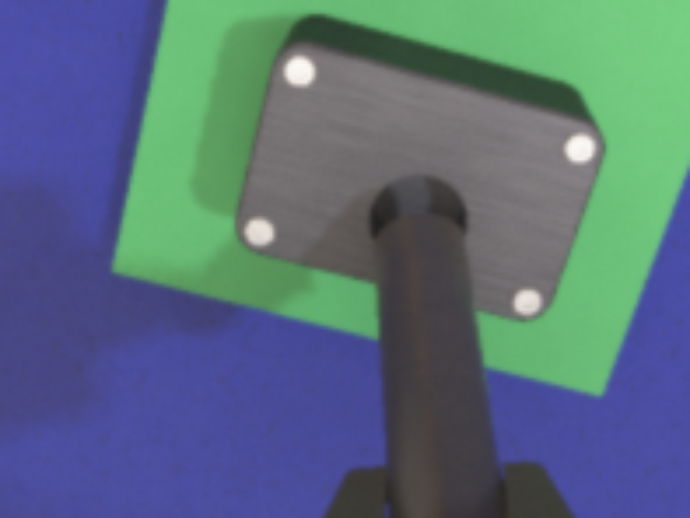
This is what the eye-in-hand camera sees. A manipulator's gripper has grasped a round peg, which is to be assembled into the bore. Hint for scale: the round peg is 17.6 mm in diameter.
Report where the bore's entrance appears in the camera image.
(418, 222)
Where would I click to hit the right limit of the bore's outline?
(468, 221)
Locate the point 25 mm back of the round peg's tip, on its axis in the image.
(430, 347)
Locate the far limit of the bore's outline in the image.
(418, 267)
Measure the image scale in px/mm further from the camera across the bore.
4.7
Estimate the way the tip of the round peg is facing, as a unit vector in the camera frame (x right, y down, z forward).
[-0.07, -0.67, 0.74]
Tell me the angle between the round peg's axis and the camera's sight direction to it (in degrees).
42.9°
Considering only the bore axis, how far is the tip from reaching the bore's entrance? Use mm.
13.5 mm
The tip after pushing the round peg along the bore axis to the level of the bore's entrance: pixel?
(420, 223)
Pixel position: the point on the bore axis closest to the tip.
(418, 246)
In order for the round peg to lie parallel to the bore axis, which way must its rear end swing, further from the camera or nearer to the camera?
nearer
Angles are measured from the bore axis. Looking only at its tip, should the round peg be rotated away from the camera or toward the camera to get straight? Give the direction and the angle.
Away from the camera, 21.3°
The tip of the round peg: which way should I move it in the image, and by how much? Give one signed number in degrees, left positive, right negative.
-3.9°
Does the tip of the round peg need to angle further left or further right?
Further right
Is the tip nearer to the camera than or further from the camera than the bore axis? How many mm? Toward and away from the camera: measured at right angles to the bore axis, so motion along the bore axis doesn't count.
further, 0.3 mm
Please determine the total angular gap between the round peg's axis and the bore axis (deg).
21.7°
